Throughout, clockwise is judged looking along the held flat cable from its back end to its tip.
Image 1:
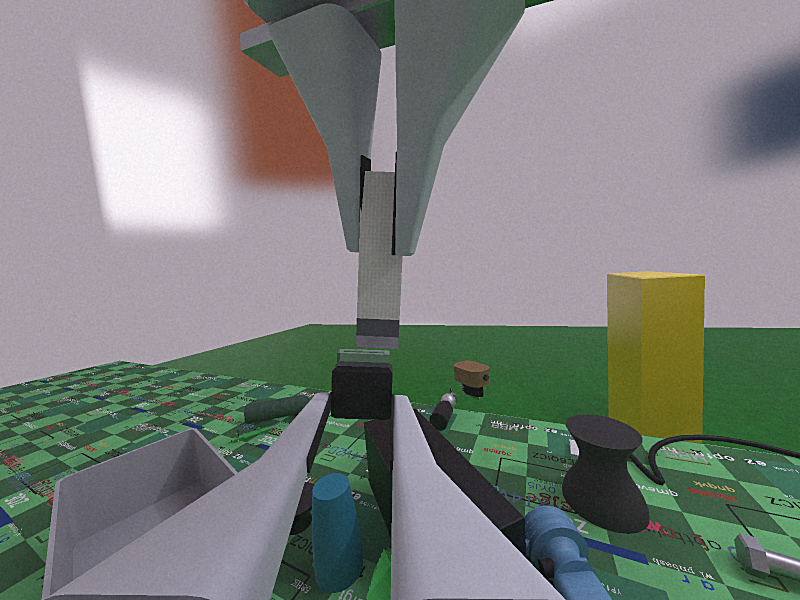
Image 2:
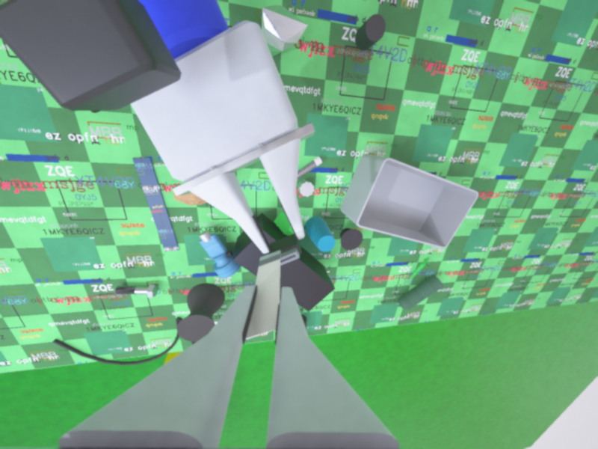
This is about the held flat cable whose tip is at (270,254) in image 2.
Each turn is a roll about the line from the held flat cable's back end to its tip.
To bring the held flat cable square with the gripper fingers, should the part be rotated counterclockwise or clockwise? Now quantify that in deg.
25 degrees clockwise
